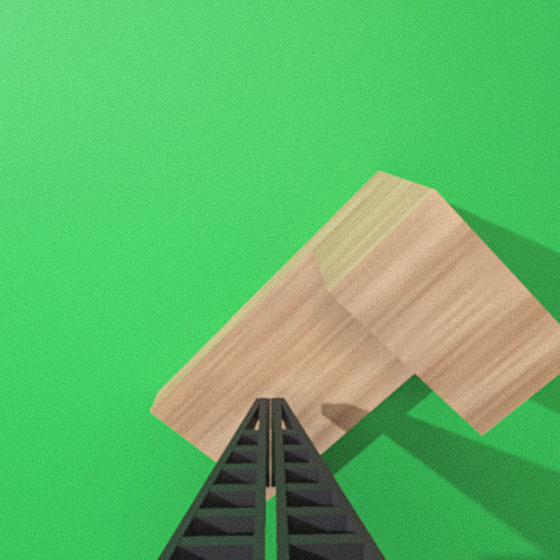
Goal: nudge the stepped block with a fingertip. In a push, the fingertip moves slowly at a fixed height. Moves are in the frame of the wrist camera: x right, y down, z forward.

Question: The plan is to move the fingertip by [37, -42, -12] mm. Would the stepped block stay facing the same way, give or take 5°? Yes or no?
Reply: No

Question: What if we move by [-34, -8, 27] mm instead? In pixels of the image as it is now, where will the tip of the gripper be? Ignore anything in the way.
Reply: [176, 360]
